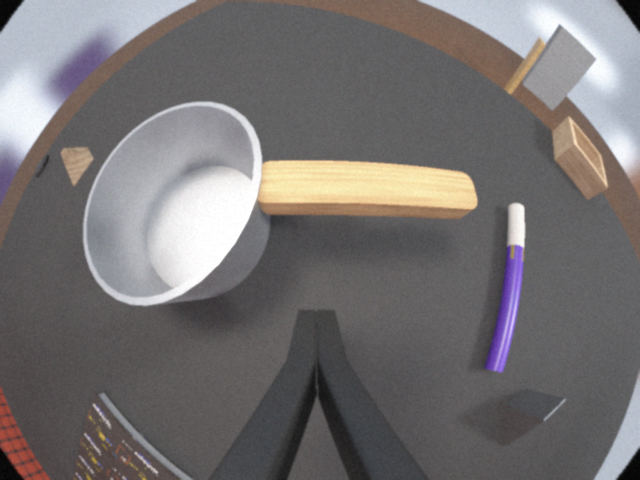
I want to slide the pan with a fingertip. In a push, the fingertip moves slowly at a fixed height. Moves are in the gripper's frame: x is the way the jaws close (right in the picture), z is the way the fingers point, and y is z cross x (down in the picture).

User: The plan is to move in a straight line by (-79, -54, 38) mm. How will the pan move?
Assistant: It slides along with almost no turn.

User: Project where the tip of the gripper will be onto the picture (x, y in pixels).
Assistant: (173, 196)

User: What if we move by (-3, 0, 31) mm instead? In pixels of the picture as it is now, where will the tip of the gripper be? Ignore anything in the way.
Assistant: (311, 293)

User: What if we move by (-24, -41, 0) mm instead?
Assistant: (247, 238)
